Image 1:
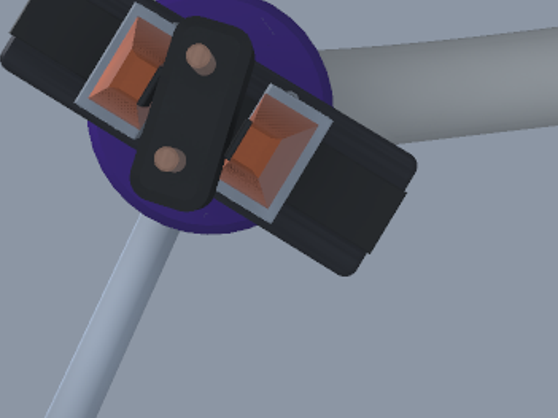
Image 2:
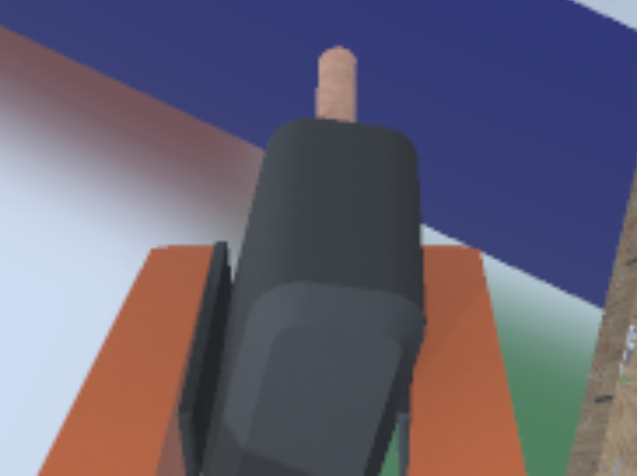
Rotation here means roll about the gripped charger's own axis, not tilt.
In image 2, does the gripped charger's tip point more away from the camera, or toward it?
Away
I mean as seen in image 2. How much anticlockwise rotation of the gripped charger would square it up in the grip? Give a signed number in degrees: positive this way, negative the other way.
14
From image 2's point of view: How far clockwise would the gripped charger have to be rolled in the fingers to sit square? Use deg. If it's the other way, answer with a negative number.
-14
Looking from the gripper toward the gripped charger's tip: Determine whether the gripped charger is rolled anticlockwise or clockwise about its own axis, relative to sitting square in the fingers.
Clockwise
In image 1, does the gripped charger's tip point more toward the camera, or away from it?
Toward
